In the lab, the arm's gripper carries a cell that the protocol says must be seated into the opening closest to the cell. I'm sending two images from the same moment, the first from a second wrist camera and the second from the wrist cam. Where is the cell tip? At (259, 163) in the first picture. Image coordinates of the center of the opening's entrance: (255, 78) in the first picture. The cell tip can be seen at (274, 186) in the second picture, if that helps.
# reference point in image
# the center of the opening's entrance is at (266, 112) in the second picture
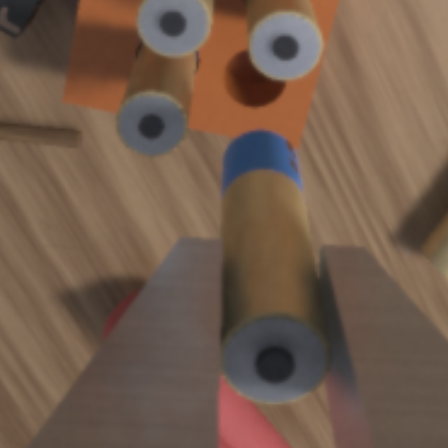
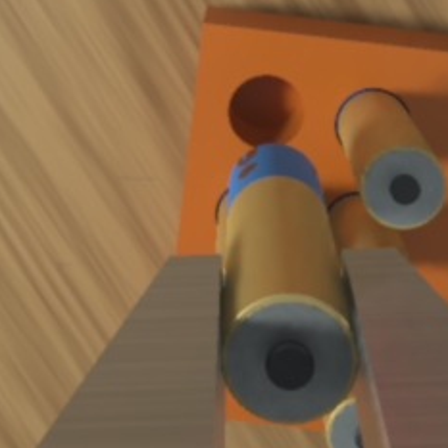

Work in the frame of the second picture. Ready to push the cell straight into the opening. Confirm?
Yes. It's lined up and straight, so push it straight in.

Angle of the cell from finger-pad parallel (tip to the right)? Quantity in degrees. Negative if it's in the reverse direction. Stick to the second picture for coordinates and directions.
0

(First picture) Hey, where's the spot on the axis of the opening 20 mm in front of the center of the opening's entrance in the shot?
(257, 113)

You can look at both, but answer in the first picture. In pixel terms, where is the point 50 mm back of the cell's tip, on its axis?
(274, 361)

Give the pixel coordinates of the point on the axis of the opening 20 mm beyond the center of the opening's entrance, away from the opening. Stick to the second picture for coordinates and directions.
(269, 143)

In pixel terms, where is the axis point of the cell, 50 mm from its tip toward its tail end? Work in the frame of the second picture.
(289, 361)

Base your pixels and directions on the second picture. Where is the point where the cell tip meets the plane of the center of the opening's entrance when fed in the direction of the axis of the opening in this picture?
(266, 112)

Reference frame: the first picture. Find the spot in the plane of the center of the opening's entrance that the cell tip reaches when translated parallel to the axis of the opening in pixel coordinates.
(254, 77)
